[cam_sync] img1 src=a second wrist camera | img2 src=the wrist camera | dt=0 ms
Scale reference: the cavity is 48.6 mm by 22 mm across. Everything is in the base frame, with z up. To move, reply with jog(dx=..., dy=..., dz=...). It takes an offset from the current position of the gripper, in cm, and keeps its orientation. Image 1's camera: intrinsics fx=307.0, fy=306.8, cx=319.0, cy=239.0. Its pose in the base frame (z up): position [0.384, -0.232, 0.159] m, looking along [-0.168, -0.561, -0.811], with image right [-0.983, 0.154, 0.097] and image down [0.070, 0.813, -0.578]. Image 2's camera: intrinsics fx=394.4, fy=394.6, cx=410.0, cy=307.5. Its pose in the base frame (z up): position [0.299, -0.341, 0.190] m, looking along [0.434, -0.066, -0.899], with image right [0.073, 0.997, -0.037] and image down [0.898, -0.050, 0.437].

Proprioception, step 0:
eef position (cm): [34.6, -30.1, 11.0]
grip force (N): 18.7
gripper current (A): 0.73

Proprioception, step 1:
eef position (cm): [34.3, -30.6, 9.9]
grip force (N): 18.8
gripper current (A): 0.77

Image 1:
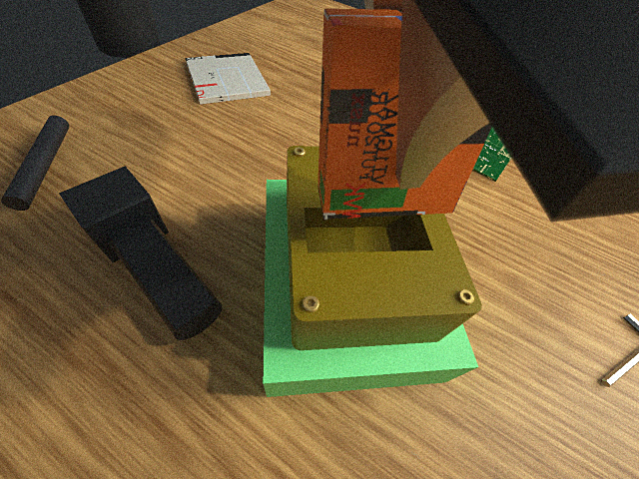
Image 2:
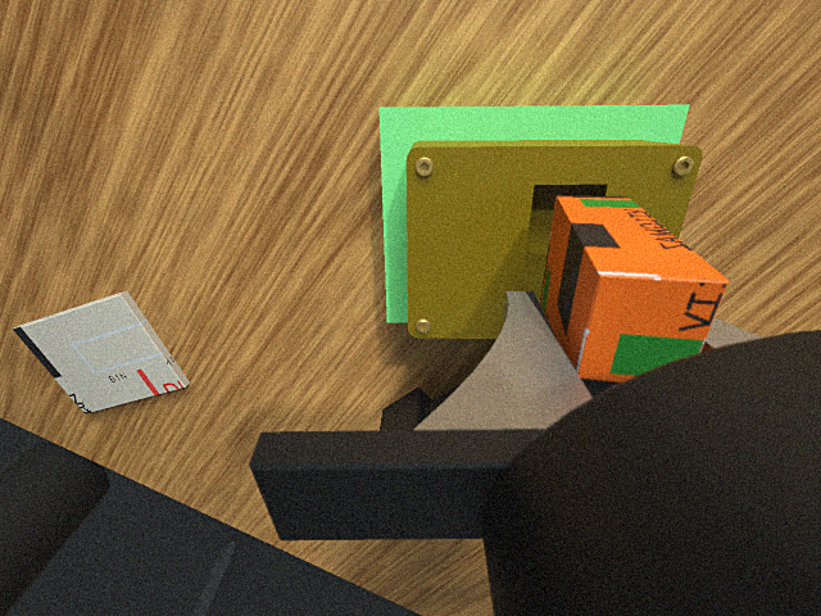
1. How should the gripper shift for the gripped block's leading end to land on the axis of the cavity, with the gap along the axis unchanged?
jog(dx=0.2, dy=0.0, dz=0.0)
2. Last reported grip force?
18.8 N
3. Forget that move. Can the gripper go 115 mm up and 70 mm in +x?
jog(dx=7.0, dy=0.0, dz=11.5)
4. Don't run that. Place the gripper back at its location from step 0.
jog(dx=0.3, dy=0.5, dz=1.1)
